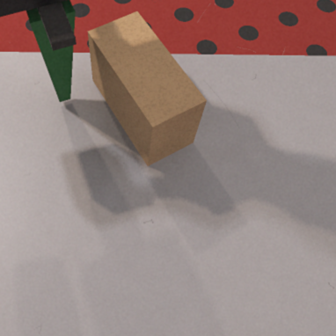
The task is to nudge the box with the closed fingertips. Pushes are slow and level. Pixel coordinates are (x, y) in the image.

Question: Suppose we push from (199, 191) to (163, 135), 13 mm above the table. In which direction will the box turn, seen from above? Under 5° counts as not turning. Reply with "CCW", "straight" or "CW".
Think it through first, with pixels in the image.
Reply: In the image, it goes mostly up.
The center of mass is at (142, 89). Projected to the push's height, it's at (141, 101).
The push's line passes through the center of mass.
Pushing up, through the center of mass, slides it with almost no turn.
Answer: straight
